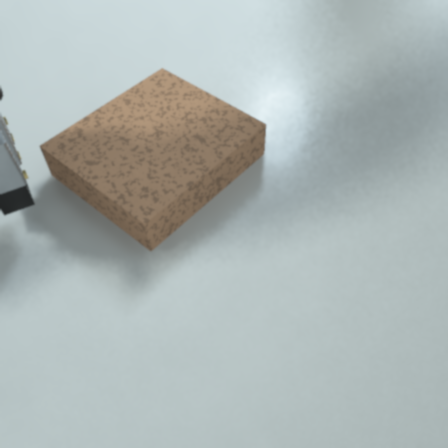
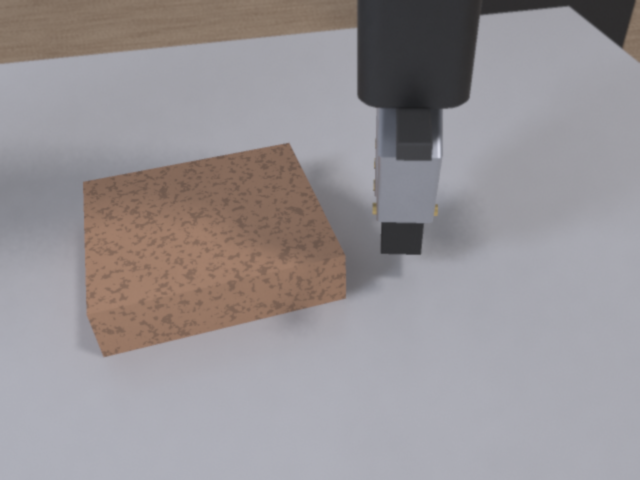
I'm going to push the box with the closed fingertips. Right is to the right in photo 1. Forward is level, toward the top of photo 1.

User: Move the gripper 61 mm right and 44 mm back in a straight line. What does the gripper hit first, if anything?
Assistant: Nothing
